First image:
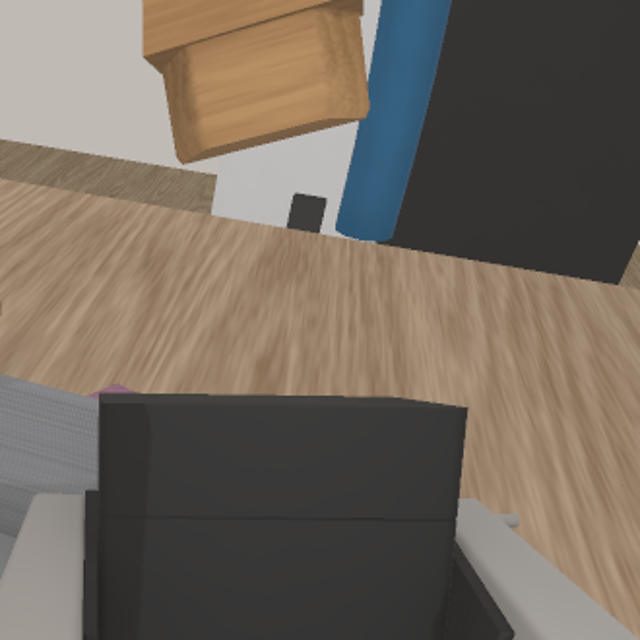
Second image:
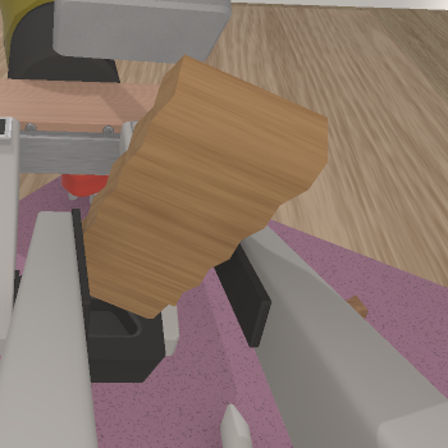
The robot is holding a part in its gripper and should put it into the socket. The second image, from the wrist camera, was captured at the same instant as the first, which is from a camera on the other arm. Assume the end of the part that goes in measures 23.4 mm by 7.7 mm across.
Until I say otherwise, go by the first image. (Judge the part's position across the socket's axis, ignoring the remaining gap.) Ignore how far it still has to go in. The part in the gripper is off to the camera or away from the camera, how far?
Away from the camera, 4 mm.
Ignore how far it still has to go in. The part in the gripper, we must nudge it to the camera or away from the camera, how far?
To the camera, 4 mm.
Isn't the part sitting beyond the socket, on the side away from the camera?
Yes
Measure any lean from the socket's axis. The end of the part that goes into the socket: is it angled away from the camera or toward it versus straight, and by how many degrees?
Away from the camera, 5°
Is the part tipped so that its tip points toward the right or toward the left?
Its tip points toward the right.
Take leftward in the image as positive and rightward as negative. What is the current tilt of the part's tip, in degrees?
-11°
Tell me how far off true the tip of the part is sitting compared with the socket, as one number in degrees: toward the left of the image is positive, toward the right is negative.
-11°
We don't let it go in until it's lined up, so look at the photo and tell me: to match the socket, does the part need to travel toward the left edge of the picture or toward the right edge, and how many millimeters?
Toward the right edge, 1 mm
